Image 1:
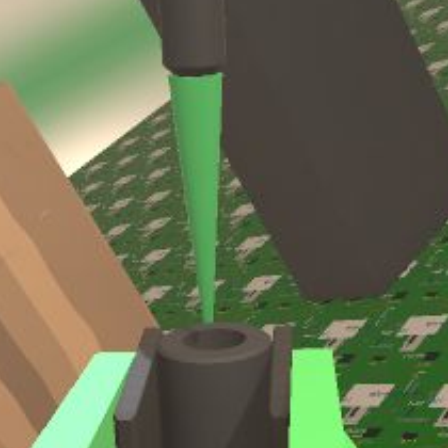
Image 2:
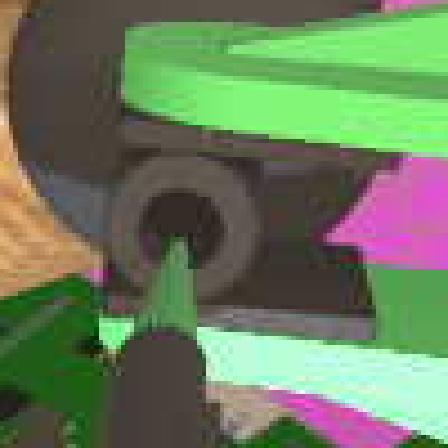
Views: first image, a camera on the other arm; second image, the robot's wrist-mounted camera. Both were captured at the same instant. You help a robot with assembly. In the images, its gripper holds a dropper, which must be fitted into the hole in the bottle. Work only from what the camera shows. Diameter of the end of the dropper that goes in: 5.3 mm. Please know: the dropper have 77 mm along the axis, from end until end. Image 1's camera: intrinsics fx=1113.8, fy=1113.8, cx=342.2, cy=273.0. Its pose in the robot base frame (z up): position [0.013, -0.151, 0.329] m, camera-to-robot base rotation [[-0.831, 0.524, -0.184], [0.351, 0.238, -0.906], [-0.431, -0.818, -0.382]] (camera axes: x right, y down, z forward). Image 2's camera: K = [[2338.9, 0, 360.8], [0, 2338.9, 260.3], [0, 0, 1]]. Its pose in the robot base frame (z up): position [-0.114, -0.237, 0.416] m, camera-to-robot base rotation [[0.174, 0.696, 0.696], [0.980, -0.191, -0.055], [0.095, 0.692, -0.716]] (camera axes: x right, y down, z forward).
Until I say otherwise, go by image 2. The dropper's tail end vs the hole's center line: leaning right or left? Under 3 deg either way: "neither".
neither
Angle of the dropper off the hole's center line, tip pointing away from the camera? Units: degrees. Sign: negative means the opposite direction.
0
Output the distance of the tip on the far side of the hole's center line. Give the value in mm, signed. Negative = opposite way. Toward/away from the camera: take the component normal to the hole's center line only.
0.6
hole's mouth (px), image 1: (214, 339)
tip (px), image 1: (208, 321)
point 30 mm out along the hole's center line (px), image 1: (199, 47)
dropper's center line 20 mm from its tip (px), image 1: (198, 129)
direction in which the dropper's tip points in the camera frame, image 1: [0.02, 0.96, 0.28]
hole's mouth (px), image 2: (180, 230)
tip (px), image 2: (178, 245)
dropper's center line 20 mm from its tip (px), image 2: (165, 335)
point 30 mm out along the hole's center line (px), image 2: (160, 369)
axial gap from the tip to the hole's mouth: 2.0 mm
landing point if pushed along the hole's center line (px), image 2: (180, 237)
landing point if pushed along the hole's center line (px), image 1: (208, 339)
